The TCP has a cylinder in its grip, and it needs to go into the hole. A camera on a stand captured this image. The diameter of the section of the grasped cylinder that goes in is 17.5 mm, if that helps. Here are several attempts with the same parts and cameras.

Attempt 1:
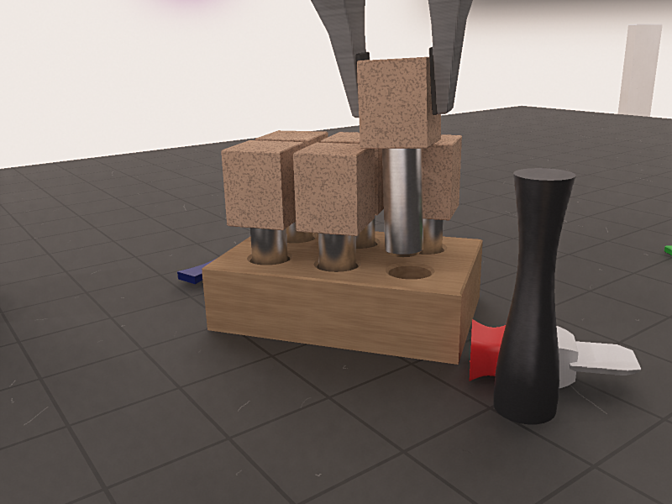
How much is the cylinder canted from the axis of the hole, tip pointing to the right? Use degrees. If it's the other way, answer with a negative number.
2
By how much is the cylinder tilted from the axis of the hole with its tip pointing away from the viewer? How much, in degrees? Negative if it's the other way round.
-2
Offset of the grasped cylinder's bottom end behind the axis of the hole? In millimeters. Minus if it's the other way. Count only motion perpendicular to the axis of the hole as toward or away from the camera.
2
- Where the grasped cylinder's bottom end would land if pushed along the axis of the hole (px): (404, 268)

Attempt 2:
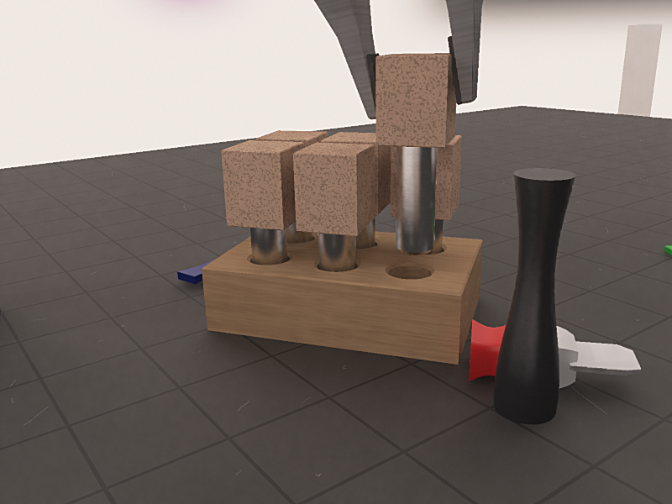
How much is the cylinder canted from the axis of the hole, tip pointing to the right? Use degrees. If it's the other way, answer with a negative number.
0
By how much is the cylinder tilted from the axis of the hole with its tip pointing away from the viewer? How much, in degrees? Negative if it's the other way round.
0
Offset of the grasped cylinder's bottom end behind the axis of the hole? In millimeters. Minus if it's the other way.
1
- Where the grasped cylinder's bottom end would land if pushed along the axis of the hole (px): (414, 269)
